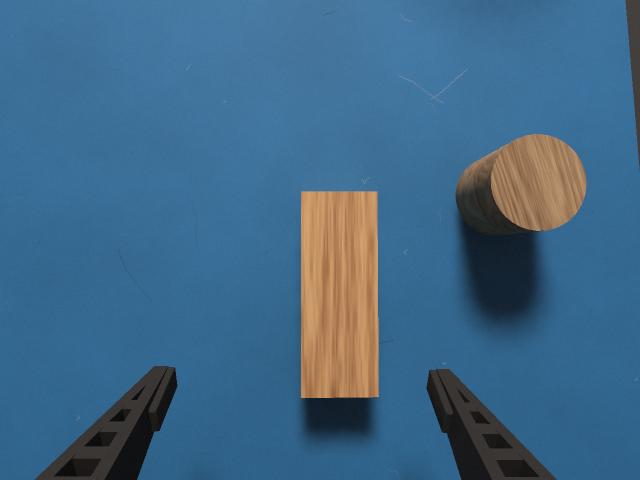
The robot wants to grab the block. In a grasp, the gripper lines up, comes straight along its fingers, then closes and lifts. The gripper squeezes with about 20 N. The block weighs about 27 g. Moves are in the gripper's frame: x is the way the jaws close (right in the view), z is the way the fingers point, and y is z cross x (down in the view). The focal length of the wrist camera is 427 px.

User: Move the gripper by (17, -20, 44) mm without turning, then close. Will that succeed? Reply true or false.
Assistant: true
